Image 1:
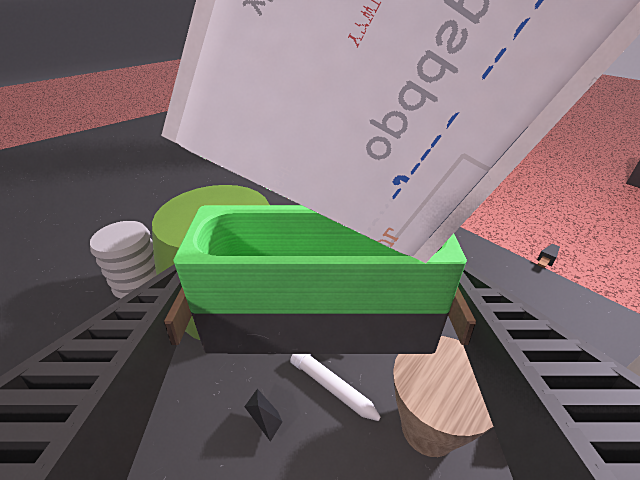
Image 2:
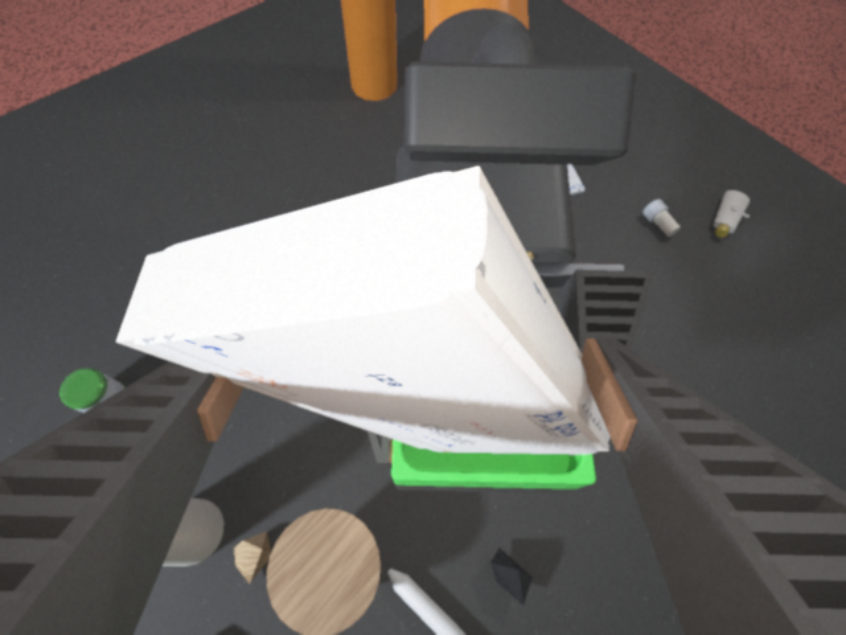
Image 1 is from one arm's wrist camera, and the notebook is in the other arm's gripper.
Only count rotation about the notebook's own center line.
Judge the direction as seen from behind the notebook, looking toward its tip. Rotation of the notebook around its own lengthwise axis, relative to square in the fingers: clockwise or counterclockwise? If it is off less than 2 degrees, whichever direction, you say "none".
Clockwise
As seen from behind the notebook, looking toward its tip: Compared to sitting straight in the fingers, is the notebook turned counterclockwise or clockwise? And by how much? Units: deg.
Clockwise, 4 degrees
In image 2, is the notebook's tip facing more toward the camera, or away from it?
Away
